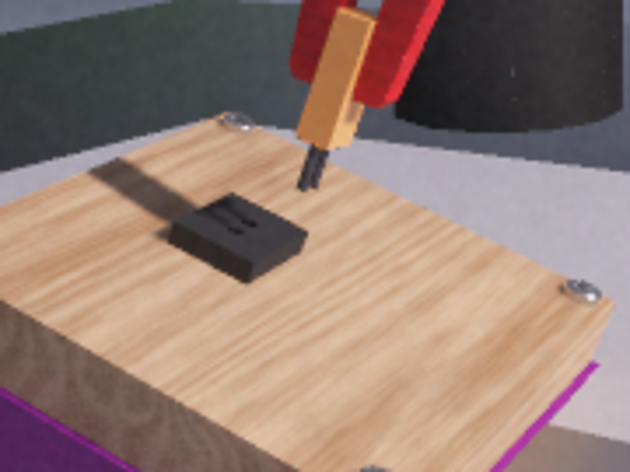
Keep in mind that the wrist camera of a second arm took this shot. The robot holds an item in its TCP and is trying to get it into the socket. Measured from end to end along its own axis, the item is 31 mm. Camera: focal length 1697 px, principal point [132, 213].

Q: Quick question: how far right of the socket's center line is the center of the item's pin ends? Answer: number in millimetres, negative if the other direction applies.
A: 8
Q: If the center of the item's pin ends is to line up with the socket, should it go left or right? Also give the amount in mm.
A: left, 8 mm
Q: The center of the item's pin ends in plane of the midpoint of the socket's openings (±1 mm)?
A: no
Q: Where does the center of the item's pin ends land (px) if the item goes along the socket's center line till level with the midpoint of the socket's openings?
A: [286, 247]
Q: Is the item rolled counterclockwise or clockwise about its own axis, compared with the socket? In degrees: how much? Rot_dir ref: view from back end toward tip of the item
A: Unclear from this view: probably between 3 degrees clockwise and 36 degrees counterclockwise. I'd look again from closer, or from another side.
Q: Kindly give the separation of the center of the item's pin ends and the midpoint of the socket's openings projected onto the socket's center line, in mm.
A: 11 mm
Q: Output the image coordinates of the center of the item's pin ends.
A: [306, 189]
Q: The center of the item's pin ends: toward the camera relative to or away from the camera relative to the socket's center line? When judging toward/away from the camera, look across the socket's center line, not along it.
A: toward
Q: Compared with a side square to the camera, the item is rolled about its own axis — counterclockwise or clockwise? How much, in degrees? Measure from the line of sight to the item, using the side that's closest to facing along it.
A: Can't tell exactly from this view: somewhere between 52 degrees clockwise and 13 degrees clockwise. A closer look or another angle would help.
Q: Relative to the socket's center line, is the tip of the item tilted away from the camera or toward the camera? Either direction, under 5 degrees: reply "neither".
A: toward
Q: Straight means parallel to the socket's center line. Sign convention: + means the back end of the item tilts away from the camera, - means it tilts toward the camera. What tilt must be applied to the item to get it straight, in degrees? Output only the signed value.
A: -11
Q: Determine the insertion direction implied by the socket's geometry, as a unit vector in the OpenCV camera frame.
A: [-0.26, 0.87, 0.42]
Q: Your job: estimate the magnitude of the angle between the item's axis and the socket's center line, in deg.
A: 11 degrees
